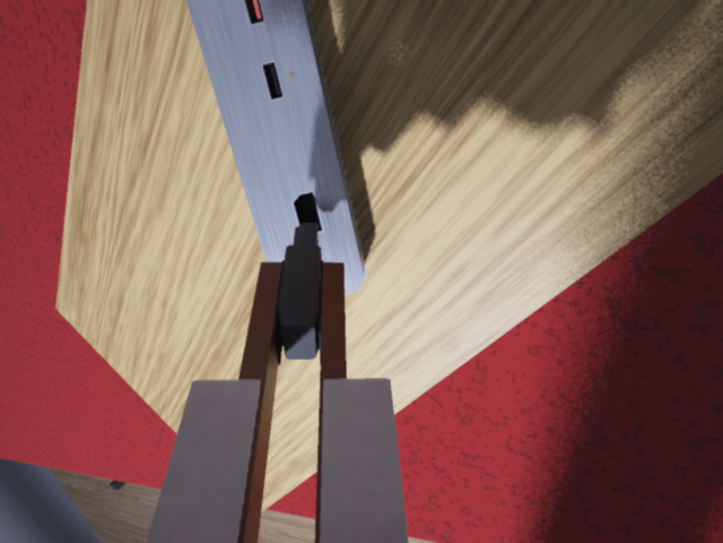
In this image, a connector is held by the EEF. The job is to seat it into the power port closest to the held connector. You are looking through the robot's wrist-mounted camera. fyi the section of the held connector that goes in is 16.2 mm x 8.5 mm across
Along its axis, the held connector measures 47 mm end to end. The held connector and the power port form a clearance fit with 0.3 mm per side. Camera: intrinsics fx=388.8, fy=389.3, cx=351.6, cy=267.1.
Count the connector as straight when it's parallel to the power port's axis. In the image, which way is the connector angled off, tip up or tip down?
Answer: Tip up
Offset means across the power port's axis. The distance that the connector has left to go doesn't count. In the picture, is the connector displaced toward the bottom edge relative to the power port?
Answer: Yes
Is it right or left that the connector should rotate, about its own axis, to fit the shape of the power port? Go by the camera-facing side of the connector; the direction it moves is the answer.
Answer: Left
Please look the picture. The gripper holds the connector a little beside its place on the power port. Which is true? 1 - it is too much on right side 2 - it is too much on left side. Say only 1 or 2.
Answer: 1
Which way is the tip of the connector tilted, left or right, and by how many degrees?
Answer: Left, 4 degrees
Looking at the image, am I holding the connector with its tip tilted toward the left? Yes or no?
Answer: Yes
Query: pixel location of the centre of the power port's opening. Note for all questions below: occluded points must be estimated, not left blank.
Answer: (307, 213)
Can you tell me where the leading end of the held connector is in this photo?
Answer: (307, 239)
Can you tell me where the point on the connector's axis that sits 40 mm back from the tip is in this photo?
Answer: (300, 323)
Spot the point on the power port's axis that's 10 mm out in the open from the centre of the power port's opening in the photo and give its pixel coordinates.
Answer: (303, 218)
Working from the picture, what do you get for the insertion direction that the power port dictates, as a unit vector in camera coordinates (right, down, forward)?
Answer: [0.04, -0.33, 0.94]
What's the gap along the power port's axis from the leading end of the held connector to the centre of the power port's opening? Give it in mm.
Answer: Hard to tell when looking along the axis: roughly 2 to 20 mm. A side view would settle it.
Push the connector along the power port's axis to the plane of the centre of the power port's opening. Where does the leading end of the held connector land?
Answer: (313, 228)
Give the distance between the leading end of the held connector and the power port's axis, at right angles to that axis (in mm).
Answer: 6.7 mm
